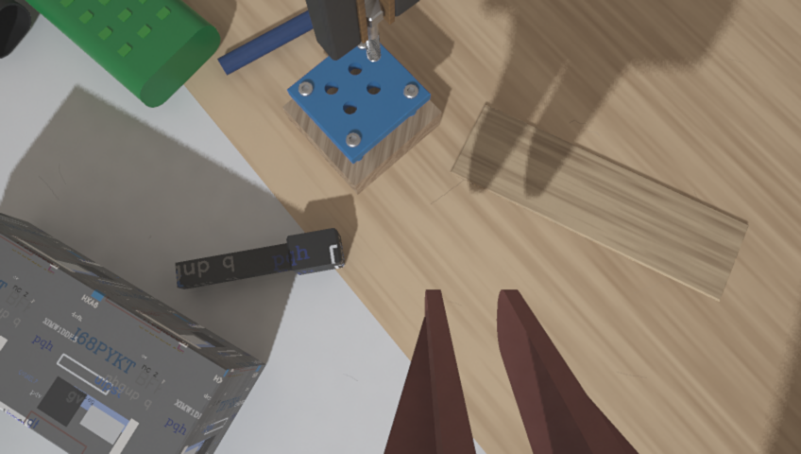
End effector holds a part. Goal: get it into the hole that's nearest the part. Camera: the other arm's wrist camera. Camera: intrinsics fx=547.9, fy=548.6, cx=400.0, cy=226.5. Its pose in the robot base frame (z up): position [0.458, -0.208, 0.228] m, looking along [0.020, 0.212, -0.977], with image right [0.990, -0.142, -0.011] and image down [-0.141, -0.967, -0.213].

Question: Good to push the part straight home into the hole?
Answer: No. Move the part 1.5 mm left and 0.8 mm closer to the camera. Then slide it straight in.

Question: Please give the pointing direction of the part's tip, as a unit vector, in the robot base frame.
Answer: [0.00, 0.00, -1.00]

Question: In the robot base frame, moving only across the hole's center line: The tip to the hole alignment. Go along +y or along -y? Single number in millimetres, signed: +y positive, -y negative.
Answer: -0.7

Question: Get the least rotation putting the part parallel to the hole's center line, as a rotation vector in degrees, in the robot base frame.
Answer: [0, 0, 0]
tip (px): x=374, y=55
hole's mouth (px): x=373, y=88
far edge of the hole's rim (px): x=372, y=81
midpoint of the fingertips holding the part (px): x=369, y=21
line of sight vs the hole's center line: 27°
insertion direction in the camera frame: [0.01, 0.21, 0.98]

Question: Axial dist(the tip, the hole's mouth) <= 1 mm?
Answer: no
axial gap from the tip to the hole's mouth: 22.8 mm
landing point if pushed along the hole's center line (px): x=377, y=85
